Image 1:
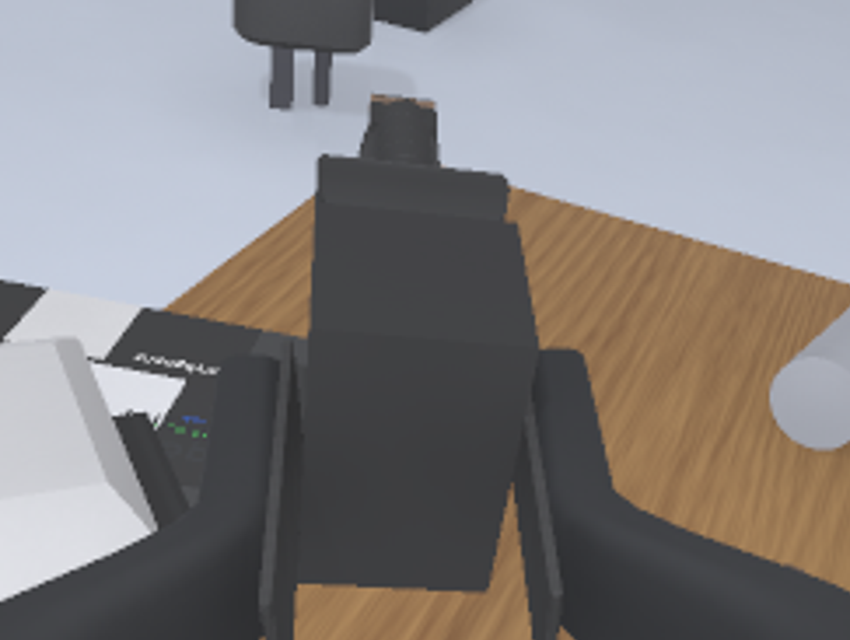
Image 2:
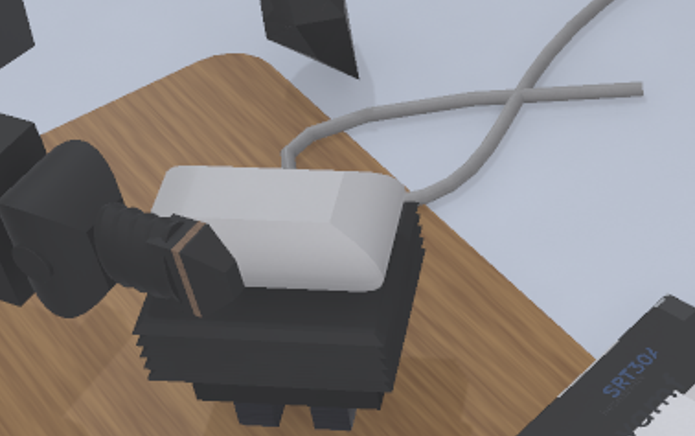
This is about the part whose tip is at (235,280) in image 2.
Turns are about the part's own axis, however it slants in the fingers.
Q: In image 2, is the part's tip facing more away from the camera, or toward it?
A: toward
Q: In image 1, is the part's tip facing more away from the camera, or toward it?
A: away
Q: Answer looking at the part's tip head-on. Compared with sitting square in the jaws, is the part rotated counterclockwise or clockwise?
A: counterclockwise
